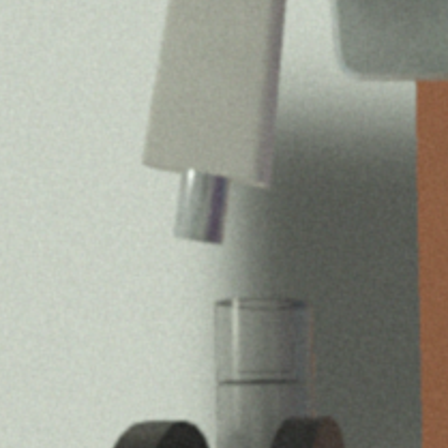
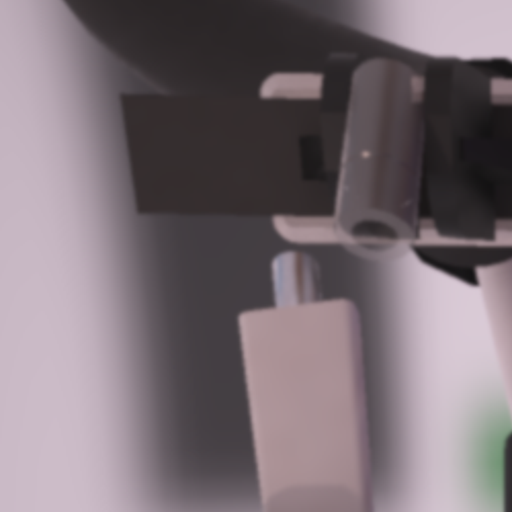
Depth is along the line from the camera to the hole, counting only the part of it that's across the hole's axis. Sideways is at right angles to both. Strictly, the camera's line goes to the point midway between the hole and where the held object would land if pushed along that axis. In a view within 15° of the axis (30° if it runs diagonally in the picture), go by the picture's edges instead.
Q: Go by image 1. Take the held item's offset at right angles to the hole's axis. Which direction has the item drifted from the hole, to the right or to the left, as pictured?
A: It has drifted to the left.
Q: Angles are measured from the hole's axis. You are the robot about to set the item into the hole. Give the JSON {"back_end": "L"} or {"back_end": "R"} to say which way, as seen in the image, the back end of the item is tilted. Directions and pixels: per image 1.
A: {"back_end": "R"}
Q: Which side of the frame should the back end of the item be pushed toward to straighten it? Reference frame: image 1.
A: Left
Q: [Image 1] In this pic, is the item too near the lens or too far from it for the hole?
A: Too far
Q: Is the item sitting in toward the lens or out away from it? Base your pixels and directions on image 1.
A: out
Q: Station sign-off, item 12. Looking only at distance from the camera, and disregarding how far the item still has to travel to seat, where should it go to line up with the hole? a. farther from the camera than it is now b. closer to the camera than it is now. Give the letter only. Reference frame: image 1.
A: b
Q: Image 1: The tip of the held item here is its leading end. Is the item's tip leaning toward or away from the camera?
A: It's leaning away from the camera.
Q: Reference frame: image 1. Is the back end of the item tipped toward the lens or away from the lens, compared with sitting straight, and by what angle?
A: Toward the lens, 8°
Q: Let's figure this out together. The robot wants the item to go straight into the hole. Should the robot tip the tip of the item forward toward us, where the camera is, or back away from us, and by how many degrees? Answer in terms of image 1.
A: Forward toward us, 8 degrees.
